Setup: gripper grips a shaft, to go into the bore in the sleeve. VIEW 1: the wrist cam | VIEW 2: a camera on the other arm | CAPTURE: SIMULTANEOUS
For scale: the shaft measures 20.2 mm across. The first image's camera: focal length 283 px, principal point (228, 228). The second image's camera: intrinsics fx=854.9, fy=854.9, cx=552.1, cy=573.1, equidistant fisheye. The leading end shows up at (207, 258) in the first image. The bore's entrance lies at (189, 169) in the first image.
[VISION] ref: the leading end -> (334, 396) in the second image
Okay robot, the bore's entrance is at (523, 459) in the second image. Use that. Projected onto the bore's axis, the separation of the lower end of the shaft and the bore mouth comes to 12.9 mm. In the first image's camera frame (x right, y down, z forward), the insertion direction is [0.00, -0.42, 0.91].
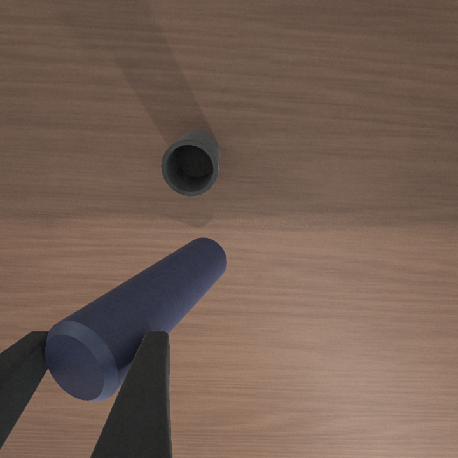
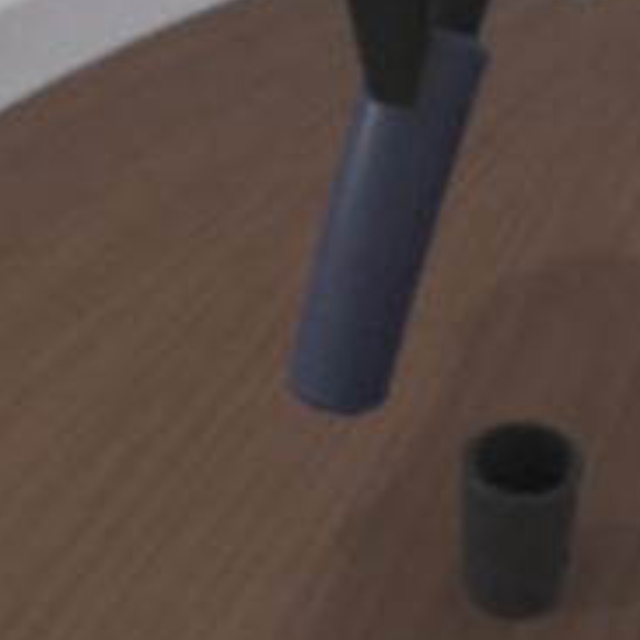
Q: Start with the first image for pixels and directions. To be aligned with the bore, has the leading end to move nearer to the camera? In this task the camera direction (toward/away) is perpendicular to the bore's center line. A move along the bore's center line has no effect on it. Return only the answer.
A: yes

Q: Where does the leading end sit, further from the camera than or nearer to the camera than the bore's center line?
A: further

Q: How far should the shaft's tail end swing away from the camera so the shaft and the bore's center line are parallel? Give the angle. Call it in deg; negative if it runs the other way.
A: 5

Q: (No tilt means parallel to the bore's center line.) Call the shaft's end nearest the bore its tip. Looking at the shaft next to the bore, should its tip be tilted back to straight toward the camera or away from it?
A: Its tip should be tilted back toward the camera.

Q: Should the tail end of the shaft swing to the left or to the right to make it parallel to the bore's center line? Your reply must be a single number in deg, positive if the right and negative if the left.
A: 21

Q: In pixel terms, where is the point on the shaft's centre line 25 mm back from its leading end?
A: (179, 280)

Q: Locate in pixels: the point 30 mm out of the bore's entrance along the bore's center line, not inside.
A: (178, 190)

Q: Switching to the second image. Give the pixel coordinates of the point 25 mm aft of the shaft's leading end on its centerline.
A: (364, 275)

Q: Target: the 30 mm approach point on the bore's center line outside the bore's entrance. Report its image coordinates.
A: (533, 335)

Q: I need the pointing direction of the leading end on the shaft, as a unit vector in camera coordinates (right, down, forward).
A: [-0.32, 0.79, 0.52]

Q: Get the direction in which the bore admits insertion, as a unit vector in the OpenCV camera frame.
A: [-0.08, 0.64, 0.77]

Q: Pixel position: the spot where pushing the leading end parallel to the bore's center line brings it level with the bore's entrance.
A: (340, 445)

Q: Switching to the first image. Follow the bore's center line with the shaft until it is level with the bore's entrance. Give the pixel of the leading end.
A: (209, 244)

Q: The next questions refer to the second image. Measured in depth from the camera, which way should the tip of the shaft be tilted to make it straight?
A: Away from the camera

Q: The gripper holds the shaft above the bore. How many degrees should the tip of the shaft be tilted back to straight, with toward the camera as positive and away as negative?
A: -15°

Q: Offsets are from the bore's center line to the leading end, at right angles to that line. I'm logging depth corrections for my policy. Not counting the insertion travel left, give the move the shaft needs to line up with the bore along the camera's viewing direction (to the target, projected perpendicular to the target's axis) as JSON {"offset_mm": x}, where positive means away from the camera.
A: {"offset_mm": -6}

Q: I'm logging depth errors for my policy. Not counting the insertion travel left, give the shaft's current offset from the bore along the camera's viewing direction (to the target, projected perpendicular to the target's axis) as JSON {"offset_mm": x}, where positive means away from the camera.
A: {"offset_mm": 6}
